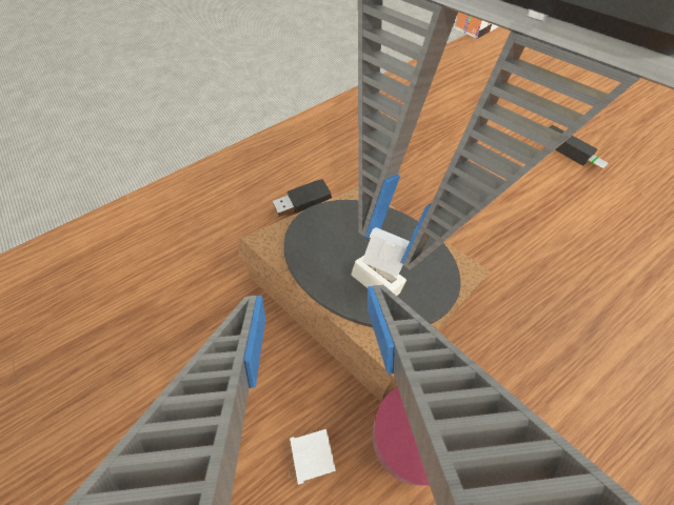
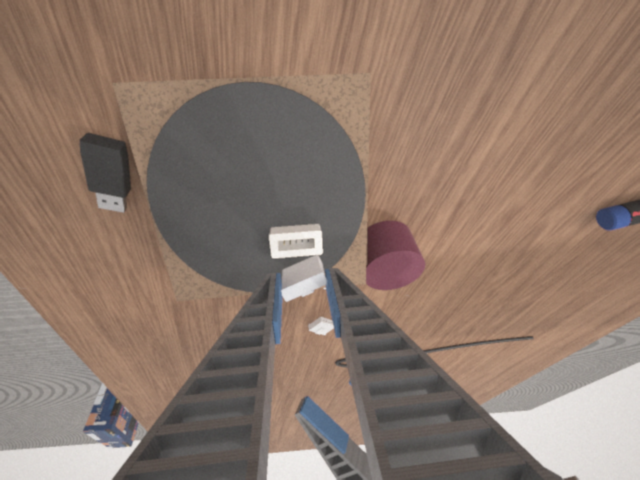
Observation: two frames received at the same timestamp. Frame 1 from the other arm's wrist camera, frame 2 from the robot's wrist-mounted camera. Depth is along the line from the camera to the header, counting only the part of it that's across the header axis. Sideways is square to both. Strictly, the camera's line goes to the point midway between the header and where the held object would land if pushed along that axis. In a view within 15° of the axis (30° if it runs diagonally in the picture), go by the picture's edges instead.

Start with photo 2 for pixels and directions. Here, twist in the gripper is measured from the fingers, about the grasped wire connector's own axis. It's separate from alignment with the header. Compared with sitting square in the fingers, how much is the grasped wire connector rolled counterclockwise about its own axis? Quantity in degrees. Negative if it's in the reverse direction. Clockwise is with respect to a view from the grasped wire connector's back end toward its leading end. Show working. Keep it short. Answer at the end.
Across its leading end, its midline runs from (285, 274) to (319, 258)
Square in the fingers, that would run from (283, 268) to (321, 264)
So it's rolled about 21° counterclockwise
So: 21
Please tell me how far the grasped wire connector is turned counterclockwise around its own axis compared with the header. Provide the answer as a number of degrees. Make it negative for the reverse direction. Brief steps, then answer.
Across its leading end, its midline runs from (285, 274) to (319, 258)
Matched to the header, that would run from (283, 268) to (321, 264)
So it's rolled about 21° counterclockwise
So: 21
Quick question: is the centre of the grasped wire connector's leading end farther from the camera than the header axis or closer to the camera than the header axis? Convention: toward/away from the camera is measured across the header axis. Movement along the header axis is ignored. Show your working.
Photo 2: leading end at (302, 266), header at (296, 244)
Photo 1: leading end at (380, 266), header at (380, 270)
Let g be the gap along the axis, d the offset away from photo 2's camera, and s the offset to the right in photo 2
s ≈ 2.2 mm
In photo 2 it looks 10.4 mm out along the axis: 0.41 g + 0.91 d - 0.02 s = 10.4
In photo 1 it looks 2.0 mm out along the axis: 0.75 g - 0.61 d - 0.25 s = 2.0
Solving: g = 9.3 mm, d = 7.3 mm
So: Farther
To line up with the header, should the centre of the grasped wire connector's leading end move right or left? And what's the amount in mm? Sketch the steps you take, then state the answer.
Leading end at (302, 266), header at (296, 244)
Gap along the axis ≈ 9.3 mm
Pushed straight in, it lands at (301, 257)
Its miss has a component of 4.6 px right
Scale that way ≈ 2.03 px/mm
Offset = 4.6 / 2.03 = 2.3 mm
So: Left, 2.3 mm
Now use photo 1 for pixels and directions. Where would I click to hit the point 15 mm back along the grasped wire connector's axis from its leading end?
(390, 243)
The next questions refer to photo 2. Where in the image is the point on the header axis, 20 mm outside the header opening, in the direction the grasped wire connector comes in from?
(297, 263)
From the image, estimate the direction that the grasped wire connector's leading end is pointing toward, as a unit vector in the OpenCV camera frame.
[-0.09, -0.40, 0.91]
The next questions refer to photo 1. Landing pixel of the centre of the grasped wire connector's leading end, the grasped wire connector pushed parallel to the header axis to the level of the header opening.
(375, 279)
